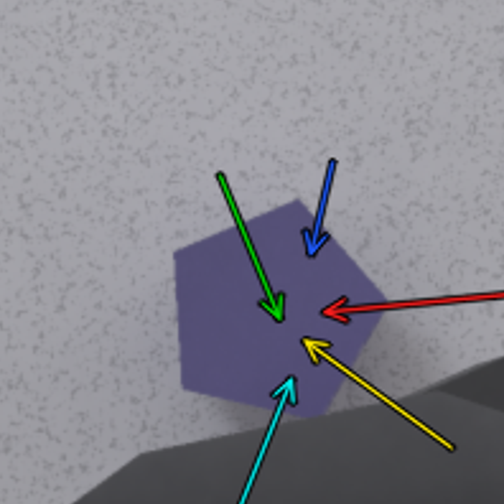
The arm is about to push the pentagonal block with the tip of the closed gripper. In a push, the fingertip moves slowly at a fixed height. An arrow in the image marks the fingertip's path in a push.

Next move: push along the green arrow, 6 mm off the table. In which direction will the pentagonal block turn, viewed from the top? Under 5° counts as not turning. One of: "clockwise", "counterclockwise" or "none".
none
